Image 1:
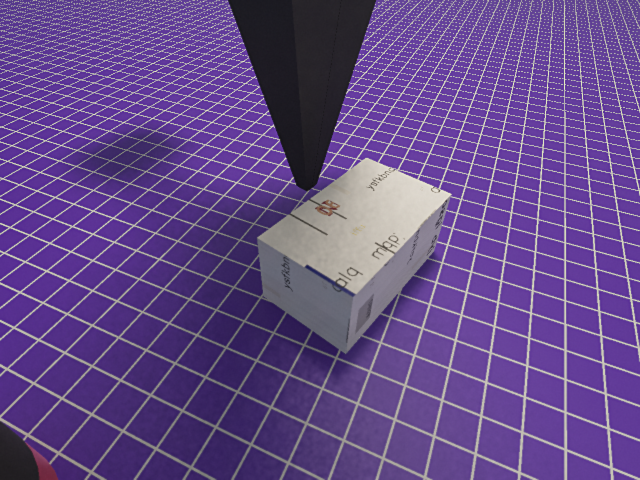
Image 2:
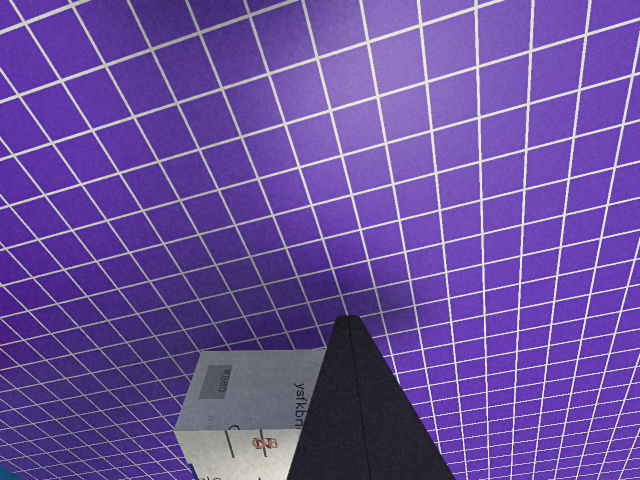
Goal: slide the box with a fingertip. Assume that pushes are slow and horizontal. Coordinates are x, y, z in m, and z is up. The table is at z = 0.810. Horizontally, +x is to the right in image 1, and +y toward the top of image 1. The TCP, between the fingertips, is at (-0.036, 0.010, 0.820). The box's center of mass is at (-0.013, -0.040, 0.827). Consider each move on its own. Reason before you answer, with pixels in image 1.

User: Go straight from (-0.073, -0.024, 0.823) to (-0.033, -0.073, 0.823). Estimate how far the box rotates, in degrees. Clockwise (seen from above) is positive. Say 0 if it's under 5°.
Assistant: Center of mass: (357, 245)
Path: (225, 224) to (309, 313)
Looking along the push, its line passes 0.036 m right of the center of mass.
Pushing on the right turns it counterclockwise.
Answer: -36

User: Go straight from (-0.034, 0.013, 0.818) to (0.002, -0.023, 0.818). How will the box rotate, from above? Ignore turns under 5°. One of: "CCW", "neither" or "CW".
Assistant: Center of mass: (357, 245)
Path: (309, 186) to (386, 233)
Looking along the push, its line passes 0.024 m left of the center of mass.
Pushing on the left turns it clockwise.
Answer: CW

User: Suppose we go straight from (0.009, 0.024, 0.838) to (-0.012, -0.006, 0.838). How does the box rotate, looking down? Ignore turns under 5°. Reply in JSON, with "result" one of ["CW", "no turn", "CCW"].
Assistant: Center of mass: (357, 245)
Path: (393, 143) to (357, 177)
Looking along the push, its line passes 0.018 m right of the center of mass.
Pushing on the right turns it counterclockwise.
Answer: {"result": "CCW"}

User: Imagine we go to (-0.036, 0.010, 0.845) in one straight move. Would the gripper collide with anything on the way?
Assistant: Path of the gripper's tip: (306, 186) to (307, 144)
Height above the table: 0.010 m to 0.035 m
Nothing is in the way.
Answer: No
